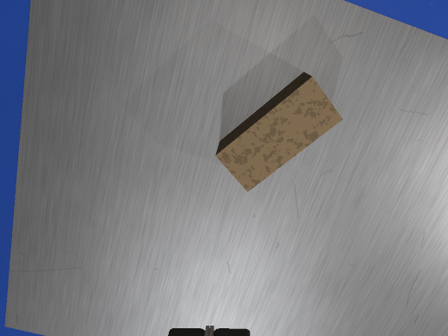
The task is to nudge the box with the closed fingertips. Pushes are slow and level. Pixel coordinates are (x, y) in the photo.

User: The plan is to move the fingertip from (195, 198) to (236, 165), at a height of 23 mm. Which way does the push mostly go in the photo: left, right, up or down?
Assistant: right

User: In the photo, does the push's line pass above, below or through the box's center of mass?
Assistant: Through it

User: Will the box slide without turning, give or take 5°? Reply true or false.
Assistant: true
